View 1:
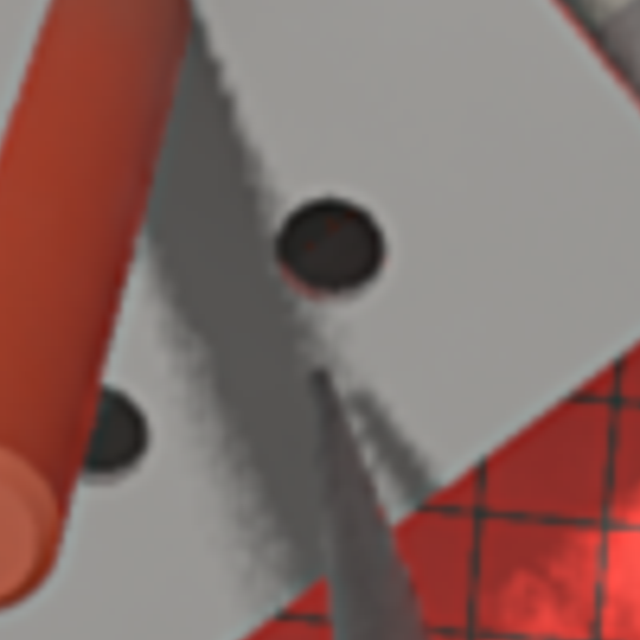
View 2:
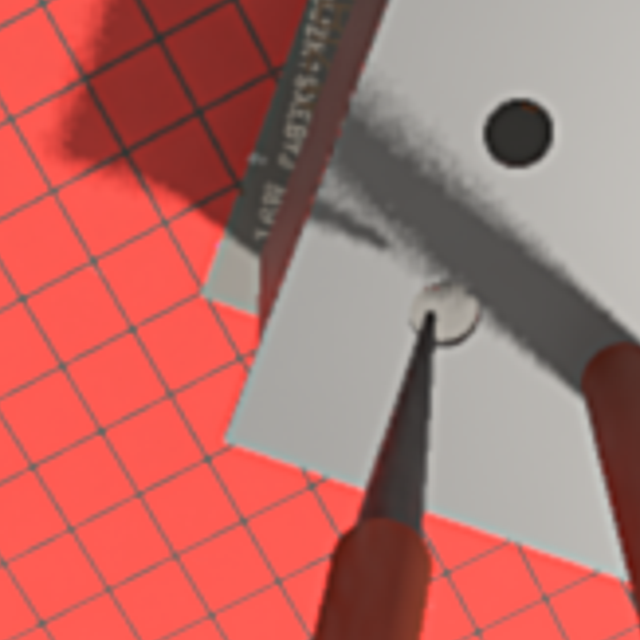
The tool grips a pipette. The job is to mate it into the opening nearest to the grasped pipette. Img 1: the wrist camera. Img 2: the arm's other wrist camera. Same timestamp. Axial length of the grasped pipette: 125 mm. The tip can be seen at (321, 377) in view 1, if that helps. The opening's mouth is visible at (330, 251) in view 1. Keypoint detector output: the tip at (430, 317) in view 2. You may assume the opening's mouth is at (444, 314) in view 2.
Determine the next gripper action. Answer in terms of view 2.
Tilt the pipette's back end 7° right and 3° closer to the camera, pivoting on its tip. Shift the pipette 1.3 mm right and 3.6 mm farther from the camera. Then guide it straight in.
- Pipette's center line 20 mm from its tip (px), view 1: (352, 513)
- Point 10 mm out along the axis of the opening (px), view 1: (322, 310)
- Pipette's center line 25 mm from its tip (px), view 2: (407, 433)
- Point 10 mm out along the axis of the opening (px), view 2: (449, 351)
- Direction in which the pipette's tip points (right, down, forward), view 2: [0.12, -0.57, 0.81]
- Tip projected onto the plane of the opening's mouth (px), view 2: (425, 280)
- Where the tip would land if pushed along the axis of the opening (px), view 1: (330, 314)
